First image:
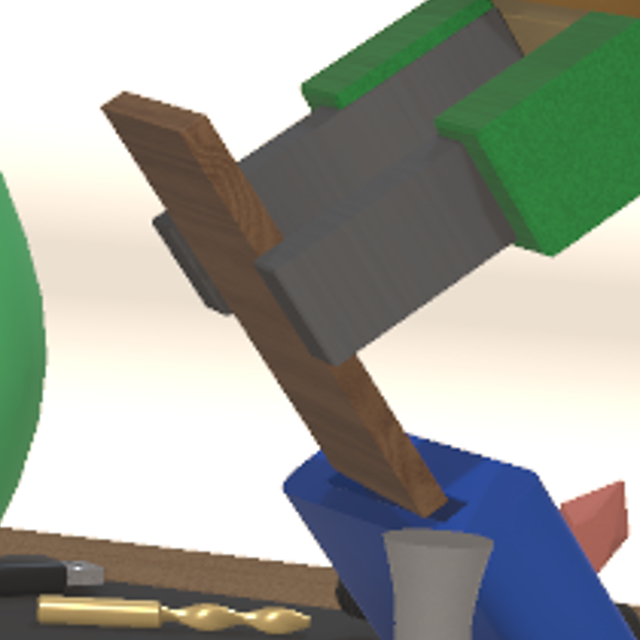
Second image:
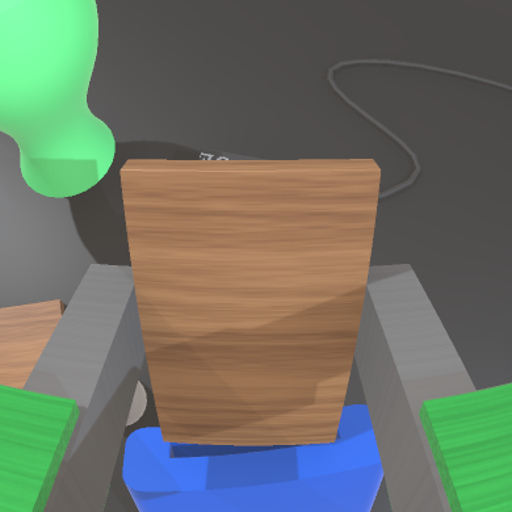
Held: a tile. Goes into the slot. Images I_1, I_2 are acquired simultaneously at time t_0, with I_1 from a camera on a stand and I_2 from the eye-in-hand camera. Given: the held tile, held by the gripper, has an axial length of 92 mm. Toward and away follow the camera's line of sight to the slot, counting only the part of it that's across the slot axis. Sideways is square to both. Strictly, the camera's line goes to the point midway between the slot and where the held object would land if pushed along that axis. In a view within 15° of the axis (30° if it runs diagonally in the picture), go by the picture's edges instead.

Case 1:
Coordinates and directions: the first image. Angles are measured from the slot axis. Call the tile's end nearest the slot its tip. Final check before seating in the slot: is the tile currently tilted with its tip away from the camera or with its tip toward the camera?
It is tilted with its tip 2° toward the camera.
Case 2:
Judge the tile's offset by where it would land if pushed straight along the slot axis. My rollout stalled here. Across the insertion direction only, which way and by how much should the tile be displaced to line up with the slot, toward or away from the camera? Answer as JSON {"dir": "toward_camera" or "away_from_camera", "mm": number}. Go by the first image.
{"dir": "away_from_camera", "mm": 1.7}
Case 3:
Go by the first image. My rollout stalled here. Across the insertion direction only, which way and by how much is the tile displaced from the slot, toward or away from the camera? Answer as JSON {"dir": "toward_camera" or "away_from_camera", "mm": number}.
{"dir": "toward_camera", "mm": 1.7}
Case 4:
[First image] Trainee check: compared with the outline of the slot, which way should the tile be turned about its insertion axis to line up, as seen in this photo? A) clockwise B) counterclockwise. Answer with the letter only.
B
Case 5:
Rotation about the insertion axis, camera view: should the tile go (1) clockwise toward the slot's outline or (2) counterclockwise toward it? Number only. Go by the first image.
2
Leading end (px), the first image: (389, 485)
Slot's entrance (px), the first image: (394, 492)
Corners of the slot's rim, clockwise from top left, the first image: (324, 481), (347, 463), (467, 502), (444, 522)
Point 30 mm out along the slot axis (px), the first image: (322, 378)
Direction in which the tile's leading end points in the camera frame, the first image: [0.42, 0.76, 0.50]
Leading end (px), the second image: (249, 438)
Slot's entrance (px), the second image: (254, 443)
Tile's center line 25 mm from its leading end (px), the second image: (249, 389)
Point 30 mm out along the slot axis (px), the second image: (251, 384)
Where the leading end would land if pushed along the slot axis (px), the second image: (249, 442)
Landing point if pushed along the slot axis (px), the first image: (395, 494)
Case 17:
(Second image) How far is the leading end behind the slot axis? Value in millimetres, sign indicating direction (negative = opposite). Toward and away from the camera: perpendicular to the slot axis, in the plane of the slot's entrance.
0.4
